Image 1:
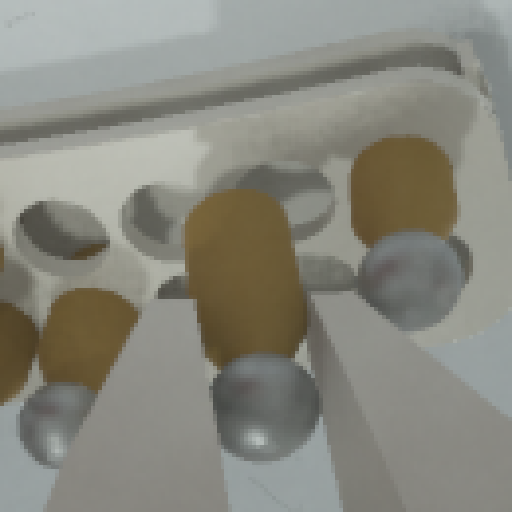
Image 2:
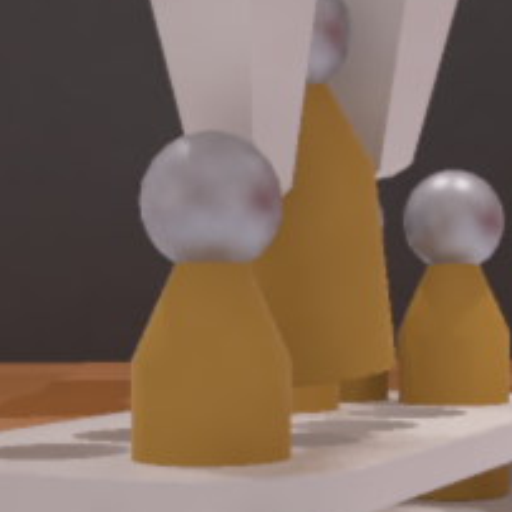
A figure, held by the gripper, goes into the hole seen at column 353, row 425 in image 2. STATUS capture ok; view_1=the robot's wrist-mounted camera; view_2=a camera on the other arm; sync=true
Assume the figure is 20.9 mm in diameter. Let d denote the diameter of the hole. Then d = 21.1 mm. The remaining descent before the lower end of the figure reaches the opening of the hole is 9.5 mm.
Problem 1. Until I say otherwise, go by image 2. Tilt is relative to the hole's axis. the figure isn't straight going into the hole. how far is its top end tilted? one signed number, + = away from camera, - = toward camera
-7°
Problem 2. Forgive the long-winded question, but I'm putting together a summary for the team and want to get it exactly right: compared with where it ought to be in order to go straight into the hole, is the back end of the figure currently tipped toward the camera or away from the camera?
Toward
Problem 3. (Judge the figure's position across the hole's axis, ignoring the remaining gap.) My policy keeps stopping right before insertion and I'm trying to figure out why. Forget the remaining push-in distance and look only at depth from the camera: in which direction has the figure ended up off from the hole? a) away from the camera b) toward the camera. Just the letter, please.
b
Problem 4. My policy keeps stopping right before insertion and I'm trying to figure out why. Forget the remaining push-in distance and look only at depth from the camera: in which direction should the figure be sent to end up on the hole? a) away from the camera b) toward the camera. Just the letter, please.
a
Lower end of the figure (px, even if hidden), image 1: (236, 229)
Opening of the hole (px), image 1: (169, 223)
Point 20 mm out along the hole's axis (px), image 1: (156, 281)
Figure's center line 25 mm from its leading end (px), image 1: (248, 309)
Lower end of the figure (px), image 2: (326, 371)
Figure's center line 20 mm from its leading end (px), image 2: (311, 239)
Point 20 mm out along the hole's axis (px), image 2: (353, 299)
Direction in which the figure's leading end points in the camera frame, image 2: [0.10, 0.99, 0.13]
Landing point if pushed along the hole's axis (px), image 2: (327, 434)
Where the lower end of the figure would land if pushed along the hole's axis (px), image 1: (239, 202)
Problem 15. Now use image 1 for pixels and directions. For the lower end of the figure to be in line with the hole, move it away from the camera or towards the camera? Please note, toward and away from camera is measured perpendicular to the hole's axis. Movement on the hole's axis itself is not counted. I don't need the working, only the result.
Away
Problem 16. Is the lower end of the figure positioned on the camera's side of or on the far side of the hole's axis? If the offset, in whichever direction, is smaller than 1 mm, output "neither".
Camera's side
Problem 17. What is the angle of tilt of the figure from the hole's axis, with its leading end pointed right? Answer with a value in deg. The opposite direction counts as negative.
-9
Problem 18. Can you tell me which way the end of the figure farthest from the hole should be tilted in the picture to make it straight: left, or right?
Left
